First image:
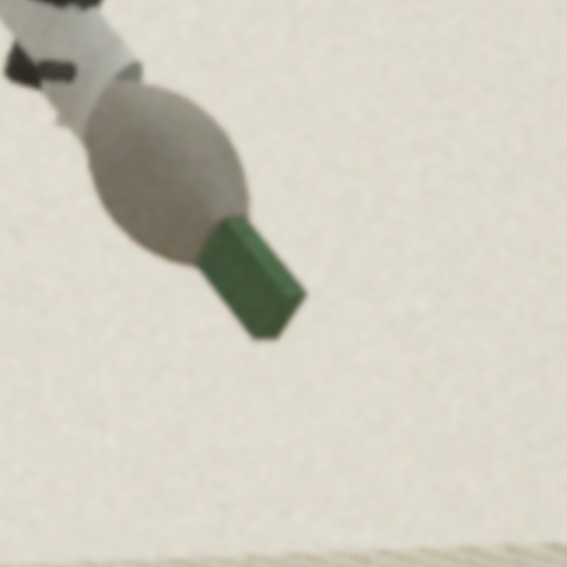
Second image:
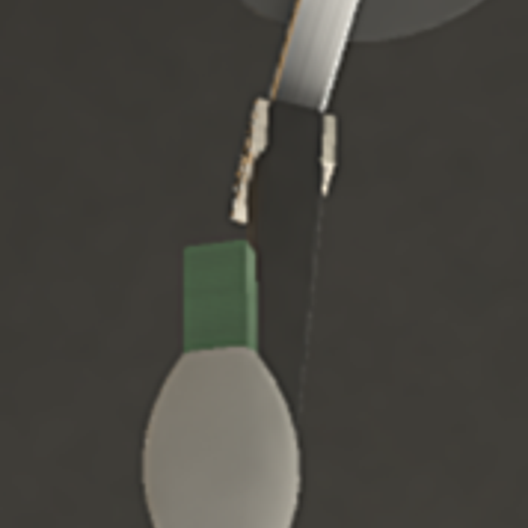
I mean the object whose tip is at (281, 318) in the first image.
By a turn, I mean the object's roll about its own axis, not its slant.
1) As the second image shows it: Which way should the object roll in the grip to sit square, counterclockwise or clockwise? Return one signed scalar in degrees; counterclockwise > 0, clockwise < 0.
-16.3
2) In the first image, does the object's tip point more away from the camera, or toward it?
toward
